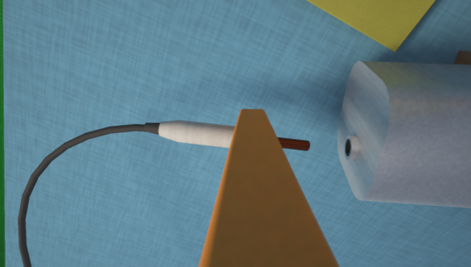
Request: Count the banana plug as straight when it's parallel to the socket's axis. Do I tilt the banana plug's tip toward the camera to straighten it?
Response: Yes.

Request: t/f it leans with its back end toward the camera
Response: true

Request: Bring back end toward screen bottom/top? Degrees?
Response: Toward screen bottom, 3°
